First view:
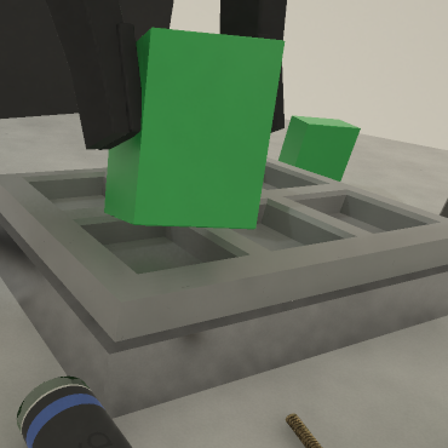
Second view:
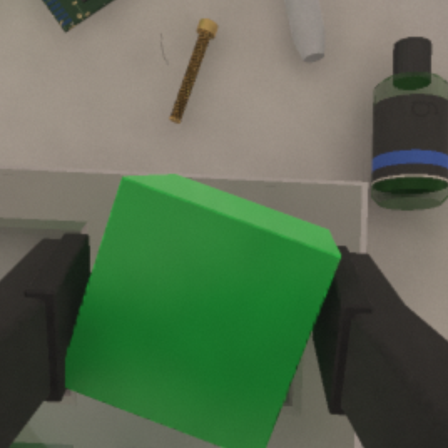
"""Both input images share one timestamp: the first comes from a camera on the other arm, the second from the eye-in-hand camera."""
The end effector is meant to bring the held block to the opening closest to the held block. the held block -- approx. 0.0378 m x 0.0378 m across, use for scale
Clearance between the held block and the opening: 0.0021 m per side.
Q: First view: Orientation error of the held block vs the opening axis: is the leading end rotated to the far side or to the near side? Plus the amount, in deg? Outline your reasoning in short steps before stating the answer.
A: If it were straight, the held block would be seen about 70° from end-on
It's seen about 85° from end-on
Its top leans 85 - 70 = 15° to the far side, so its leading end points to the near side
Final answer: Near side, 15°

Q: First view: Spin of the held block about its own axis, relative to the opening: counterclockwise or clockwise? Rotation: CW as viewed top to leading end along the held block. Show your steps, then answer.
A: Across its leading end, its midline runs from [116, 218] to [225, 222]
Matched to the opening, that would run from [124, 220] to [215, 220]
So it's rolled about 18° clockwise
Final answer: Clockwise

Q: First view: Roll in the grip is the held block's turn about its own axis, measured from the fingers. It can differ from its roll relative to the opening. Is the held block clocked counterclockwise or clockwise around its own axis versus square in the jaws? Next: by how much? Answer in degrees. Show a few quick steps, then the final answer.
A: Across its leading end, its midline runs from [116, 218] to [225, 222]
Square in the fingers, that would run from [123, 220] to [215, 220]
So it's rolled about 17° clockwise
Final answer: Clockwise, 17°

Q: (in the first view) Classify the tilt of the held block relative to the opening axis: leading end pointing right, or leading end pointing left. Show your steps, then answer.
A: Leading end at [172, 220]
50 mm back along its center line: [190, 56]
If it were straight, that would be at [205, 51]
The difference has a component of 14.5 px left
At about 3.51 px/mm, that's 14.5 / 3.51 = 4.1 mm
Its top leans asin(4.1 / 50) = 5° that way, so its leading end points right
Final answer: Right

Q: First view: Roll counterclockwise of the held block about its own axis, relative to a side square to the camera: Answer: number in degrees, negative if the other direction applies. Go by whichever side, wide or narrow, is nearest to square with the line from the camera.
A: +22

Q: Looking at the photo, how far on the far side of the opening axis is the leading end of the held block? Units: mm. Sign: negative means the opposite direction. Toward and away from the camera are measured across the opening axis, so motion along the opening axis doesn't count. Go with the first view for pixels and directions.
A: -8.9
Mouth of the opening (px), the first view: [156, 236]
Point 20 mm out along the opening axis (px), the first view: [166, 182]
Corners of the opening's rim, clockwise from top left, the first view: [79, 220], [169, 210], [242, 253], [139, 270]
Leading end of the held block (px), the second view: [224, 277]
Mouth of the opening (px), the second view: [212, 318]
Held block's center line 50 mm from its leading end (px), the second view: [193, 321]
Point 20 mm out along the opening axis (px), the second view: [212, 314]
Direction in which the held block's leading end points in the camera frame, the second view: [0.11, -0.17, 0.98]
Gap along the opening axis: 10.0 mm
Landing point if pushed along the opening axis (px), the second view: [224, 281]
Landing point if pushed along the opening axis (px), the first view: [166, 247]

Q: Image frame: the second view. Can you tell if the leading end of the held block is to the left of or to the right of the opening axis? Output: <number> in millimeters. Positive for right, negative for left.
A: +2.9

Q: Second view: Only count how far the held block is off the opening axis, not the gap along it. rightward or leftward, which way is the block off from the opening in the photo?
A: rightward
